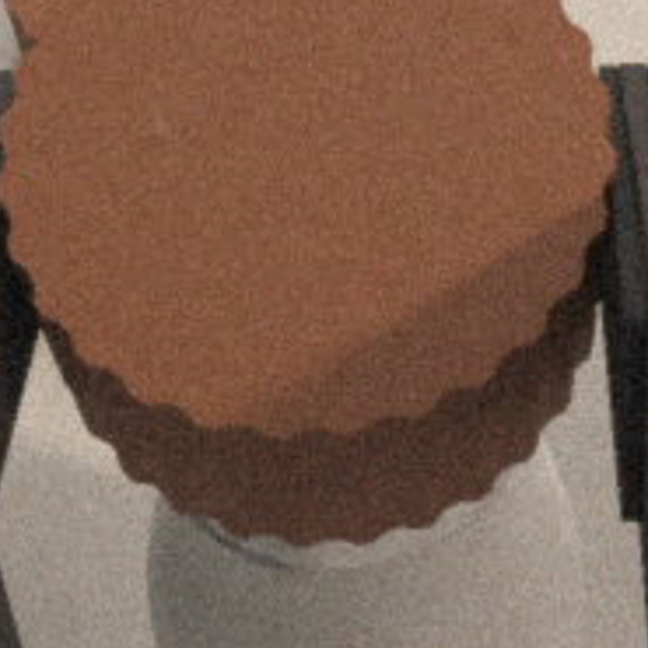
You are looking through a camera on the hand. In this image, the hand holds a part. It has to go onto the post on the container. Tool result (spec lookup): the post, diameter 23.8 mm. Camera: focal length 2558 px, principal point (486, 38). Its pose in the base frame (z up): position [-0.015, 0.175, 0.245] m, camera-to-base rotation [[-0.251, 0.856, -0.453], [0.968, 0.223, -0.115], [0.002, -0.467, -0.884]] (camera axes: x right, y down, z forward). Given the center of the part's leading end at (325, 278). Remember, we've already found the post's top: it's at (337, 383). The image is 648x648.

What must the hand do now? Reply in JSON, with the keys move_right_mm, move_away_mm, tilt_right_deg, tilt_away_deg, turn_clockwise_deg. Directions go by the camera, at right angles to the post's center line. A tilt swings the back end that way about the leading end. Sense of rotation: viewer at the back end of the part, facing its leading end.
{"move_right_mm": -0.1, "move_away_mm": -0.2, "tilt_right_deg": 0, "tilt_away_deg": 0, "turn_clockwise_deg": 0}

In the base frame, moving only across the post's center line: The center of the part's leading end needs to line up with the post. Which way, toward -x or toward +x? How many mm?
0.3 mm +x

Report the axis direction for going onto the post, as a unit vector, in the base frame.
[0.00, 0.00, -1.00]

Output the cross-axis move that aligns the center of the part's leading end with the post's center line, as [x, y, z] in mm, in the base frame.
[0.3, 0.0, 0.0]

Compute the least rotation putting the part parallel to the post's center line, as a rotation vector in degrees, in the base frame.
[0, 0, 0]
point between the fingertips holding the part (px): (325, 158)
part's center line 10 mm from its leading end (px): (314, 204)
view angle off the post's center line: 20 degrees
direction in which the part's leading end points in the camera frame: [0.00, 0.47, 0.88]
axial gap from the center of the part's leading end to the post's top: 16.0 mm
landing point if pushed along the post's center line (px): (339, 380)
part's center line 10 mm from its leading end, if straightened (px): (314, 204)
